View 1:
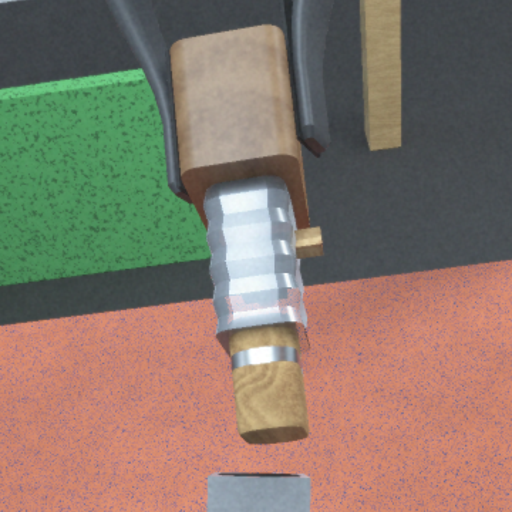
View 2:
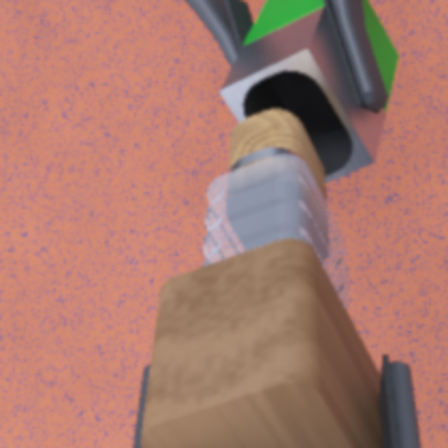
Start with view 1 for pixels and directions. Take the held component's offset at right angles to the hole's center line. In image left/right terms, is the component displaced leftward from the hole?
No
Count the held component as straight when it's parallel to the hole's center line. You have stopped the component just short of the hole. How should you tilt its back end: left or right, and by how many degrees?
Right, 7.0°
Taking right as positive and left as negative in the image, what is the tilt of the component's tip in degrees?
7.0°
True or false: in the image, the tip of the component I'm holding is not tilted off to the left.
True
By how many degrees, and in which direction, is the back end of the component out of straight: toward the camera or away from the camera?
8.9°, away from the camera
